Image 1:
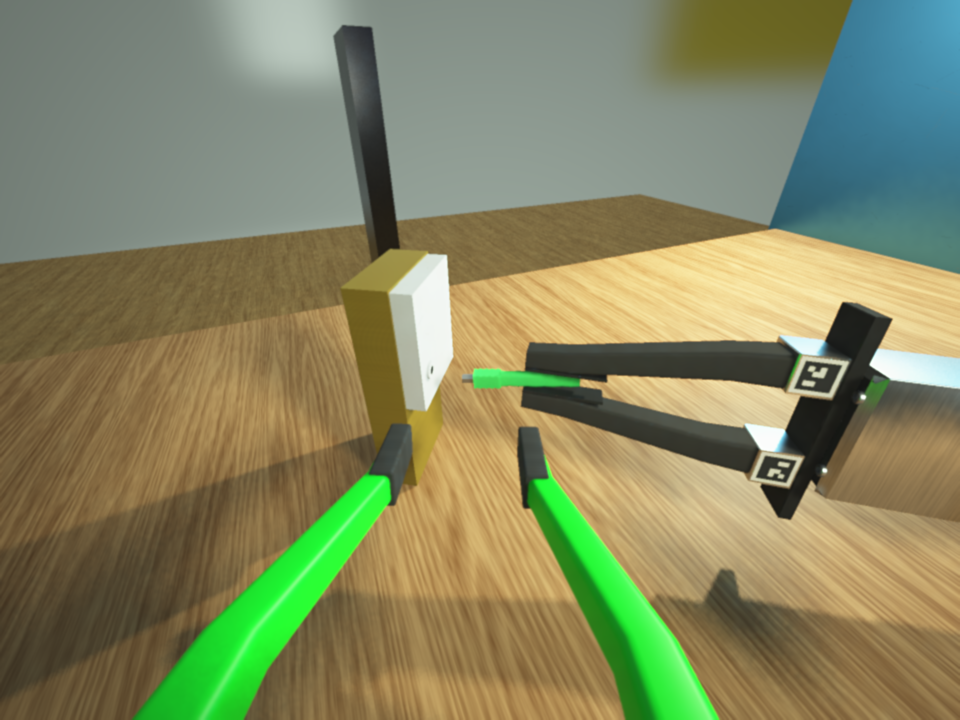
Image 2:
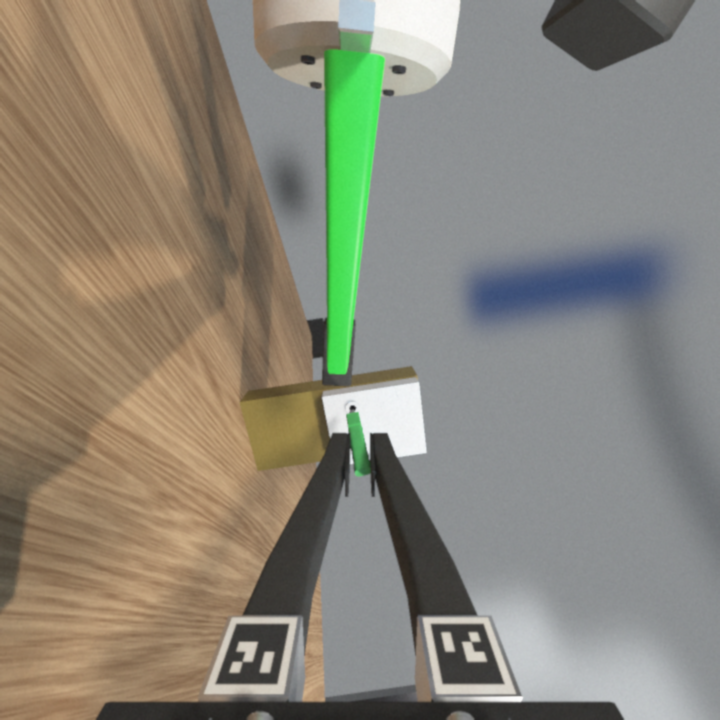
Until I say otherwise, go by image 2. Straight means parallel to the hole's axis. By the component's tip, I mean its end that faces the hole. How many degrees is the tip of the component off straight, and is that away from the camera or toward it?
4°, toward the camera
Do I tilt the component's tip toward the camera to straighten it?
No.
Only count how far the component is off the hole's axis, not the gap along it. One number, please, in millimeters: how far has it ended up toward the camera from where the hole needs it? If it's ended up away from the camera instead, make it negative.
+4.5 mm
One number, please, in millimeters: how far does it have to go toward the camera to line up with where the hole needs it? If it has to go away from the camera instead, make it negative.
-4.5 mm
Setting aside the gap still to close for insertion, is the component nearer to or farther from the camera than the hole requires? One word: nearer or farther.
nearer
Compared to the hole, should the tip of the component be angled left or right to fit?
Right.
